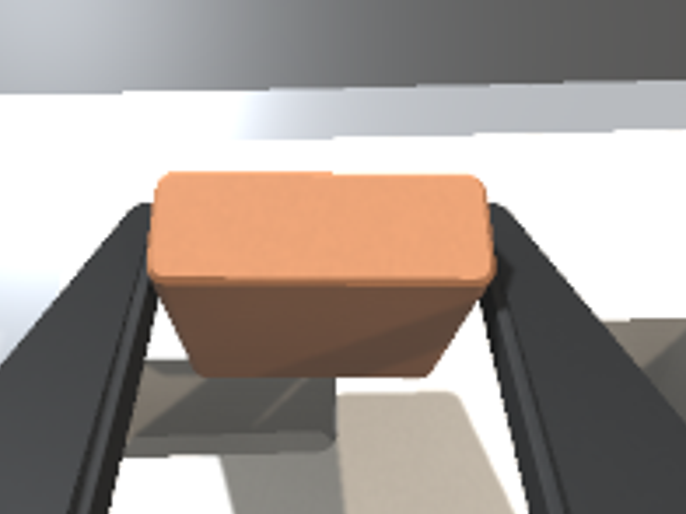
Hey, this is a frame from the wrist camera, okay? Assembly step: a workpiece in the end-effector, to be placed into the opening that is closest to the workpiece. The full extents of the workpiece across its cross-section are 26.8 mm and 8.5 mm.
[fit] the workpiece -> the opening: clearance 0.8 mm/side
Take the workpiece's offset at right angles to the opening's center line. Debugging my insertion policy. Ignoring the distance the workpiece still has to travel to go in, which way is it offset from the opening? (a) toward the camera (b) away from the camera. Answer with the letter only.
b
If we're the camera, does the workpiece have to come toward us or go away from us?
toward us
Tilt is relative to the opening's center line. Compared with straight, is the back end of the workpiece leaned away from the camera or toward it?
Toward the camera
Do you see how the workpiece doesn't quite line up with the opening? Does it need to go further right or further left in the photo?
It needs to go further left.
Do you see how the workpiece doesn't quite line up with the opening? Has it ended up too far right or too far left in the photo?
It's ended up too far right.
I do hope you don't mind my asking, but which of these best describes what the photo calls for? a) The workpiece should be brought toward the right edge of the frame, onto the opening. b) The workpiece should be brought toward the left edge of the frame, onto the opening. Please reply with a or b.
b
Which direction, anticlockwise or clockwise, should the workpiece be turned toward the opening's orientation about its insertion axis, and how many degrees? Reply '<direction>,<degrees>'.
anticlockwise,2
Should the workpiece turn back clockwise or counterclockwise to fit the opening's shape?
counterclockwise
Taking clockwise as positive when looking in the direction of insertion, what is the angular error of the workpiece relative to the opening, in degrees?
2°
